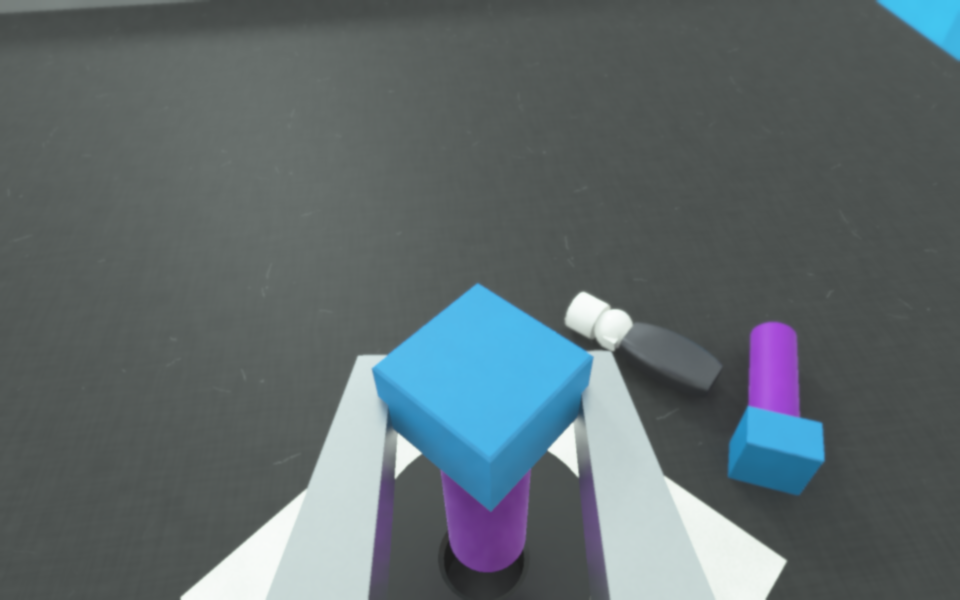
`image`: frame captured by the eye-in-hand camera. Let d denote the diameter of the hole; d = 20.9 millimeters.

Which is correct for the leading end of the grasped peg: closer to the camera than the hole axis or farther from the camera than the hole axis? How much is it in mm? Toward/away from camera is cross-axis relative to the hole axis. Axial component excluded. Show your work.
Bottom at (487, 536), hole at (483, 555)
Gap along the axis ≈ 11.0 mm
Pushed straight in, it lands at (487, 554)
Its miss has a component of 1.4 px farther from the camera
Scale that way ≈ 3.9 px/mm
Offset = 1.4 / 3.9 = 0.4 mm
Answer: 0.4 mm farther
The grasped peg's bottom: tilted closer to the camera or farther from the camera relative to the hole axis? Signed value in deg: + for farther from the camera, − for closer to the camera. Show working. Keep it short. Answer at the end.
Bottom at (487, 536)
50 mm back along its center line: (484, 425)
If it were straight, that would be at (485, 424)
The difference has a component of 0.6 px closer to the camera
At about 4.57 px/mm, that's 0.6 / 4.57 = 0.1 mm
Its top leans asin(0.1 / 50) = 0° that way
Answer: 0
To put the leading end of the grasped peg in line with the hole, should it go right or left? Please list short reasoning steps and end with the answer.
Bottom at (487, 536), hole at (483, 555)
Gap along the axis ≈ 11.0 mm
Pushed straight in, it lands at (487, 554)
Its miss has a component of 4.0 px right
Scale that way ≈ 3.89 px/mm
Offset = 4.0 / 3.89 = 1.0 mm
Answer: left
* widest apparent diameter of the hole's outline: 82 px
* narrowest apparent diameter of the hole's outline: 81 px
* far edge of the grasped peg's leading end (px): (486, 508)
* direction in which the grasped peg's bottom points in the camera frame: [0.01, 0.69, 0.72]
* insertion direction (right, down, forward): [0.01, 0.69, 0.72]
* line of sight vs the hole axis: 22 deg
